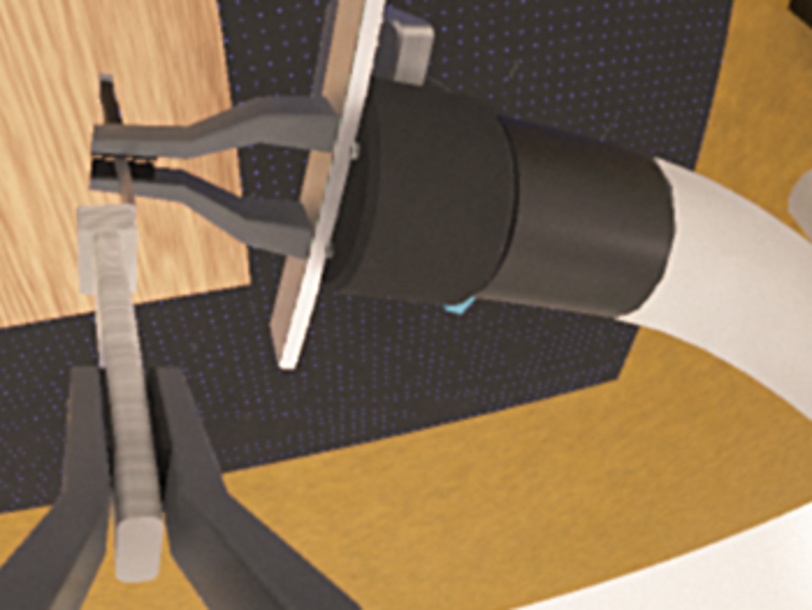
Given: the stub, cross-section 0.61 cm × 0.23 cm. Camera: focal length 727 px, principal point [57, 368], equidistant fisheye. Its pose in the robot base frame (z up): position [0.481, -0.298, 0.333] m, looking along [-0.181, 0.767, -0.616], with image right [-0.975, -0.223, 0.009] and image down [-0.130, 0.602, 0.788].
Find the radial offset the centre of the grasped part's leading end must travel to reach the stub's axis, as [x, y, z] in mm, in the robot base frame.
[-11.4, 8.5, 2.0]

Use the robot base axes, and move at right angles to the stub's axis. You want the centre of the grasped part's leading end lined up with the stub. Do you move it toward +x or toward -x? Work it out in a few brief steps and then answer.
Move to the right ≈ 7.1 mm, along [-0.92, -0.39, -0.03]
Move away from the viewer ≈ 12.5 mm, along [-0.39, 0.90, 0.18]
x: 7.1 × -0.92 + 12.5 × -0.39 = -11.4 mm
Answer: -x

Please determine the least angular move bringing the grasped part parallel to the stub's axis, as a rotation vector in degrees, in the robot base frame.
[0, 0, 0]

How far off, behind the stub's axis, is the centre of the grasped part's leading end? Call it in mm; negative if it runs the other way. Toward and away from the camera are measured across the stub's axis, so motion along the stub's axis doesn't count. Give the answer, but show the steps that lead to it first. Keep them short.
Leading end at [104, 235], stub at [131, 216]
Gap along the axis ≈ 28.4 mm
Pushed straight on, it lands at [97, 178]
Its miss has a component of 42.5 px toward the viewer
Scale that way ≈ 3.4 px/mm
Offset = 42.5 / 3.4 = 12.5 mm
Answer: -12.5

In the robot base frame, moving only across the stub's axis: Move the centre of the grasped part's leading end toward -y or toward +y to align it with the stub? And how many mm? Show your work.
Move to the right ≈ 7.1 mm, along [-0.92, -0.39, -0.03]
Move away from the viewer ≈ 12.5 mm, along [-0.39, 0.90, 0.18]
y: 7.1 × -0.39 + 12.5 × 0.9 = 8.5 mm
Answer: 8.5 mm +y

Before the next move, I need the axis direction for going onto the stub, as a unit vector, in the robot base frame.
[-0.04, 0.18, -0.98]

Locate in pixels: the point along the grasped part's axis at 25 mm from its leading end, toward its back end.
[112, 302]

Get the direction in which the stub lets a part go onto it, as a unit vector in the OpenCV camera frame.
[-0.01, -0.66, 0.75]

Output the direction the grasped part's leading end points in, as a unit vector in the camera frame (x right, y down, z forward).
[-0.01, -0.66, 0.75]

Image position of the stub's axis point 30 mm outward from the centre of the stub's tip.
[143, 281]

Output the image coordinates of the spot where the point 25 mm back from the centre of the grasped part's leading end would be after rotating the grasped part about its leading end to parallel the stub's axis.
[112, 302]

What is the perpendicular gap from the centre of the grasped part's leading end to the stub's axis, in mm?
14.4
